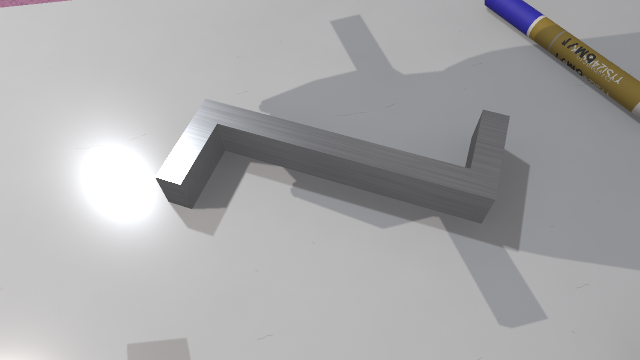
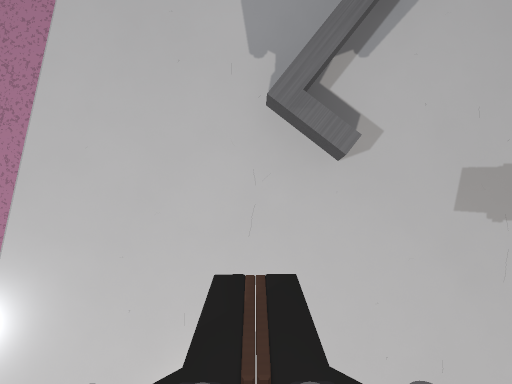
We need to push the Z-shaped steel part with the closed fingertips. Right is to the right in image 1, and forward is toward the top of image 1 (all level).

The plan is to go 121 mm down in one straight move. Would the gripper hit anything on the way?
No.
